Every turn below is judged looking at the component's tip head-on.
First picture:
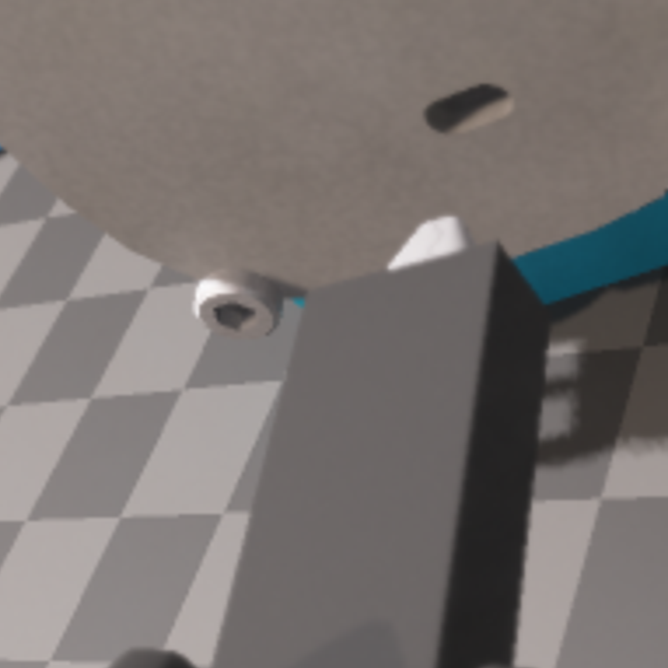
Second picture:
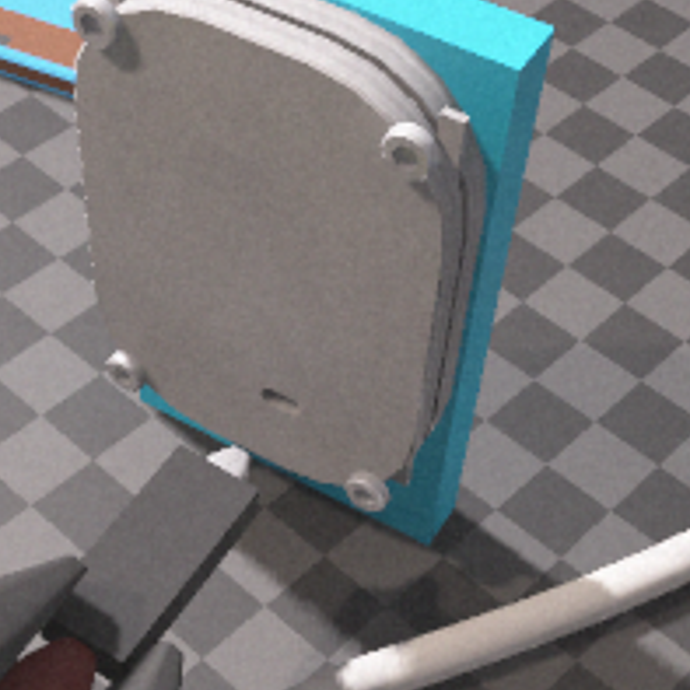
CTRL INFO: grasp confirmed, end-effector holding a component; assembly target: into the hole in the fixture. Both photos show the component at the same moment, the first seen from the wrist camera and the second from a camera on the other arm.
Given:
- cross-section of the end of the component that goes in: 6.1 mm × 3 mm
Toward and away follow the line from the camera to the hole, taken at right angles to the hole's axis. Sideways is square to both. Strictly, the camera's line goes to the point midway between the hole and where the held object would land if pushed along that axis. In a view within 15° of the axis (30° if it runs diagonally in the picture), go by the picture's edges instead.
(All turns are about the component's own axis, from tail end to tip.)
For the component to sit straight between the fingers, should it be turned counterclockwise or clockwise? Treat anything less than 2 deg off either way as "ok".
Counterclockwise
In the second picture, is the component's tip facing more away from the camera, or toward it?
Away
